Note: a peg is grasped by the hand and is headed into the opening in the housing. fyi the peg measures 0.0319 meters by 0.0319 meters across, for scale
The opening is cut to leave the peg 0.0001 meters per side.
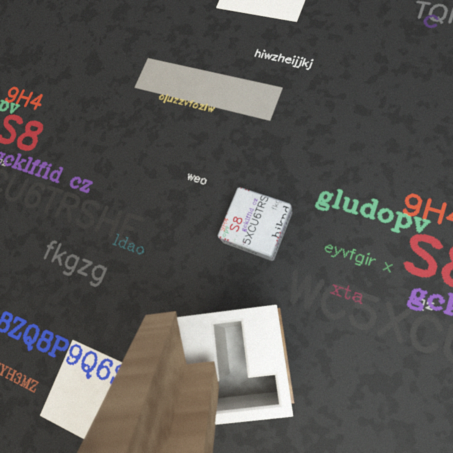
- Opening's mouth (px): (231, 364)
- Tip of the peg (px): (169, 350)
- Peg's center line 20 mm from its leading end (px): (158, 384)
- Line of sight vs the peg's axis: 33°
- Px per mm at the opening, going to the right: 2.6
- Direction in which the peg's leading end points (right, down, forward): [0.04, -0.26, 0.97]
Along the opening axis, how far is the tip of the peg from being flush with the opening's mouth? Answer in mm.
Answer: Hard to tell when looking along the axis: roughly 3 to 21 mm. A side view would settle it.
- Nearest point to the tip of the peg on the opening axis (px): (228, 366)
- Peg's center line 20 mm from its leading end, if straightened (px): (154, 352)
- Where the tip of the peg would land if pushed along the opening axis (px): (176, 350)
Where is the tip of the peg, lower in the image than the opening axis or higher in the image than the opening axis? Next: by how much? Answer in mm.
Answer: 5.3 mm higher
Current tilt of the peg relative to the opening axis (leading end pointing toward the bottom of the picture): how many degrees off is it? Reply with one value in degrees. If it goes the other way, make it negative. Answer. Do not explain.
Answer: -30
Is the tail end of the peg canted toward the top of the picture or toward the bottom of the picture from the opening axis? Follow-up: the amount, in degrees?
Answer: 30° down
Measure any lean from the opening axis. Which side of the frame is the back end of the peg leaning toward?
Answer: Right
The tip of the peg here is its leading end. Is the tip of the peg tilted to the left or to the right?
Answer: The tip is tilted to the left.
